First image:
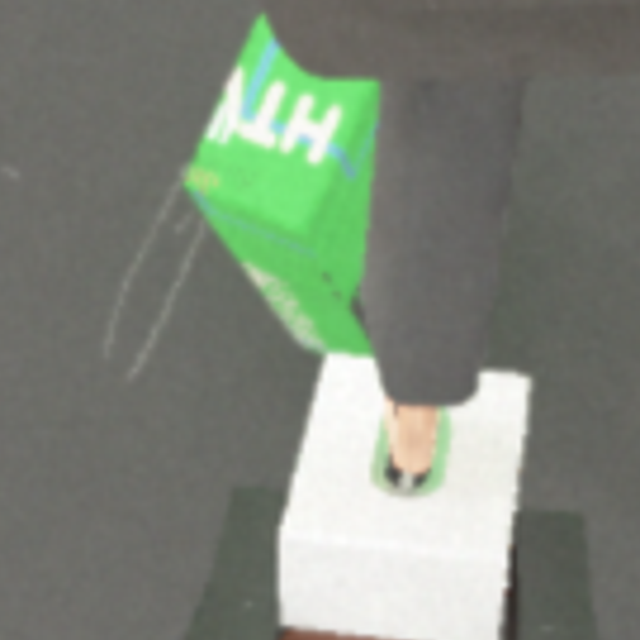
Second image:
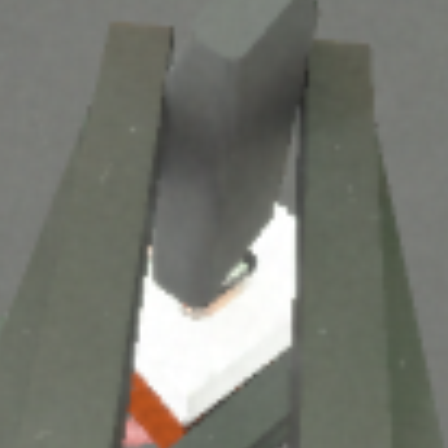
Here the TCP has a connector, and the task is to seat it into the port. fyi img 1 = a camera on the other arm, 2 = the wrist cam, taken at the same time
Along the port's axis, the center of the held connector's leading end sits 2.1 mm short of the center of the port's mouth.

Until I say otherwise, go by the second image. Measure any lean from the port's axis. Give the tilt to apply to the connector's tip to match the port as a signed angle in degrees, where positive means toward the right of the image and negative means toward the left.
+2°

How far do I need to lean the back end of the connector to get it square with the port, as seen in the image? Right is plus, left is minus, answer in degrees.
-2°

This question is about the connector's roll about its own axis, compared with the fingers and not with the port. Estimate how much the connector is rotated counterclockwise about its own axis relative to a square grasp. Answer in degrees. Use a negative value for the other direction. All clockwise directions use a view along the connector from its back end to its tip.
-31

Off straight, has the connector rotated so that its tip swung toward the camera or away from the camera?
Away from the camera

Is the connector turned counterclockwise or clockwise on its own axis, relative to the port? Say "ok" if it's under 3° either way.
counterclockwise

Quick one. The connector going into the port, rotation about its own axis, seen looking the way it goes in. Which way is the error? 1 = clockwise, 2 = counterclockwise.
2

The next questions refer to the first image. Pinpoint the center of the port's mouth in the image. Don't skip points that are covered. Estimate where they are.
x=411, y=448

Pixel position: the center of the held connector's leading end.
x=406, y=435

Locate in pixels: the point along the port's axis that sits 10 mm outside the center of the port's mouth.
x=420, y=322

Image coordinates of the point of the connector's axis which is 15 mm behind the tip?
x=430, y=236

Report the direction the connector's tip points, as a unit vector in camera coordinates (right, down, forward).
[-0.10, 0.72, 0.69]

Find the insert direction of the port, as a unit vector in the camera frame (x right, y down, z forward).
[-0.05, 0.72, 0.69]

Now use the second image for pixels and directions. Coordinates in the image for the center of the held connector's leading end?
x=208, y=275

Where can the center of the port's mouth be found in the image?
x=220, y=279

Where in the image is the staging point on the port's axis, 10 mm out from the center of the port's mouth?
x=224, y=231

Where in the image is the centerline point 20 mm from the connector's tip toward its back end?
x=223, y=179

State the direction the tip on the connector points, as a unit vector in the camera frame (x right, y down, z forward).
[-0.08, 0.44, 0.90]

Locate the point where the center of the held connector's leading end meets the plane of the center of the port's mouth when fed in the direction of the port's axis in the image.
x=207, y=285

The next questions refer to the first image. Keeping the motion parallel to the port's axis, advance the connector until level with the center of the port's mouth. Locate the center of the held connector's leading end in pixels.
x=404, y=460
